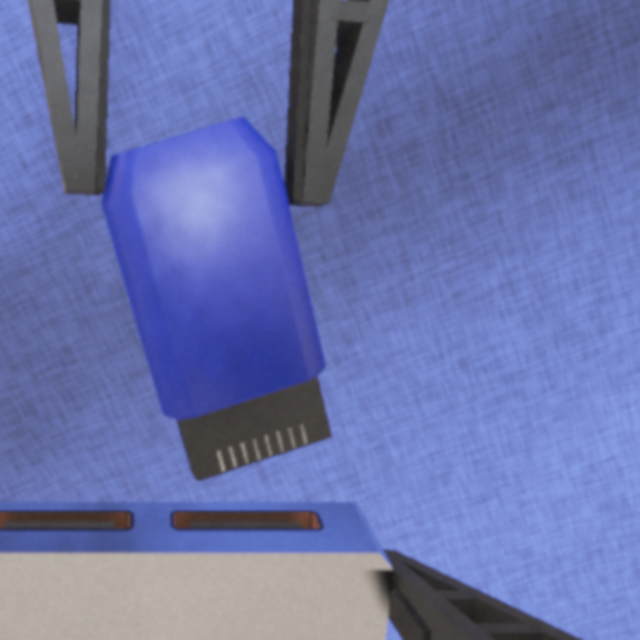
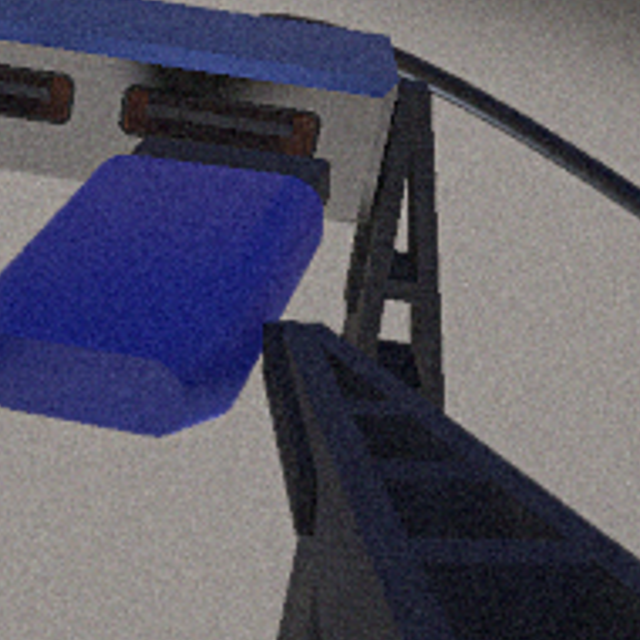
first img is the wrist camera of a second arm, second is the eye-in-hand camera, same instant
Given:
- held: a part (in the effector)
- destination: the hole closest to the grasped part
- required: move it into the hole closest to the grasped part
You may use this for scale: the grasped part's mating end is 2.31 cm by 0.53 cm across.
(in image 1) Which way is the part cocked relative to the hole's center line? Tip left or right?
right
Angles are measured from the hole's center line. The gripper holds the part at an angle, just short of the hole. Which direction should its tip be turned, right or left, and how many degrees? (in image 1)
Left, 16 degrees
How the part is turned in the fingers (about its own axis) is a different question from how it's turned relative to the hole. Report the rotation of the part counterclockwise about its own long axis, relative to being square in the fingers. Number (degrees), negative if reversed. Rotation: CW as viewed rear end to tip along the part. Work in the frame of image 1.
+2
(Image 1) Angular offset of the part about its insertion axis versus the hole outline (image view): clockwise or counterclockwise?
counterclockwise
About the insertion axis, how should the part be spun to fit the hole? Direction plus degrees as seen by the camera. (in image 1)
CW 9°
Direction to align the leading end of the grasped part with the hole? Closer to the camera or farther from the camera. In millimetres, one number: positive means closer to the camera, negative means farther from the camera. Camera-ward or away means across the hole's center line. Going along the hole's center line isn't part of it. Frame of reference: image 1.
+1
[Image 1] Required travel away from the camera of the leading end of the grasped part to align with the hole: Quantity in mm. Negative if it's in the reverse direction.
-1
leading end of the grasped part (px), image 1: [261, 454]
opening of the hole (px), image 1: [245, 520]
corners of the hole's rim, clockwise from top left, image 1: [173, 512], [313, 512], [320, 529], [175, 529]
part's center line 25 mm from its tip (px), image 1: [222, 308]
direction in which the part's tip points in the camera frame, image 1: [0.28, 0.92, 0.27]
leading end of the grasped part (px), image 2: [235, 167]
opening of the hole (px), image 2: [219, 123]
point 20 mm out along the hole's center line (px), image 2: [216, 203]
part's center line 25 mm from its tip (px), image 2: [169, 258]
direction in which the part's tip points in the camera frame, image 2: [0.34, -0.28, 0.90]
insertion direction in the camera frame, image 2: [0.07, -0.38, 0.92]
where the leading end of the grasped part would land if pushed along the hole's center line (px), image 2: [235, 123]
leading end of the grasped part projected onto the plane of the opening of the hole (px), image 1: [257, 519]
